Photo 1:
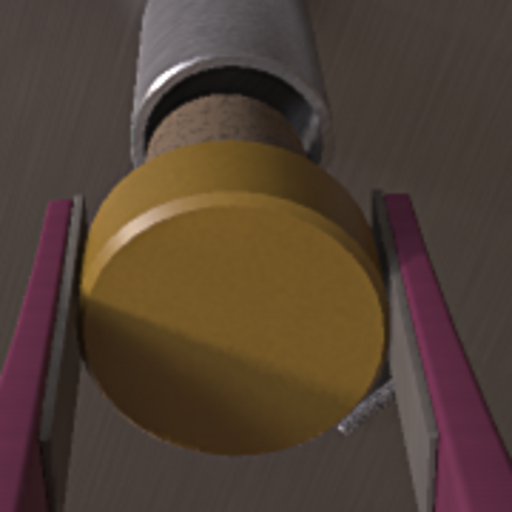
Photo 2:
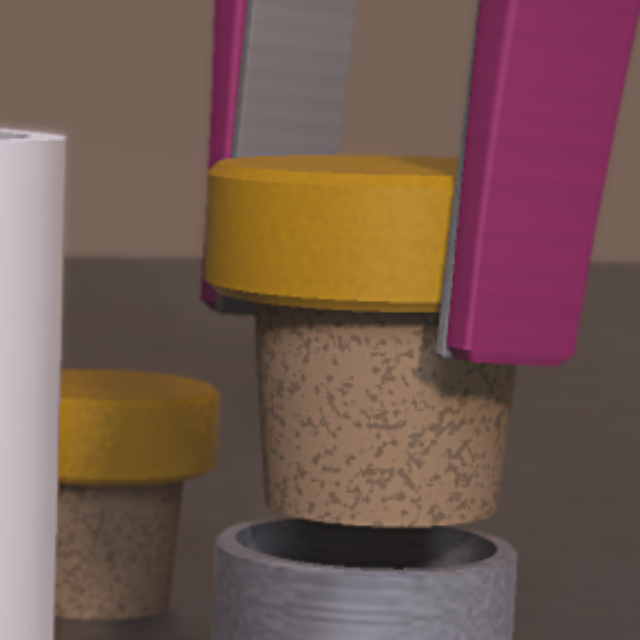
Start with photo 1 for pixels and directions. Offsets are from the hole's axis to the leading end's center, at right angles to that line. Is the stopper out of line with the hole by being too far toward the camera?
No
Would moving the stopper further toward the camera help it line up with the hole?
Yes
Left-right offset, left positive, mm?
1 mm
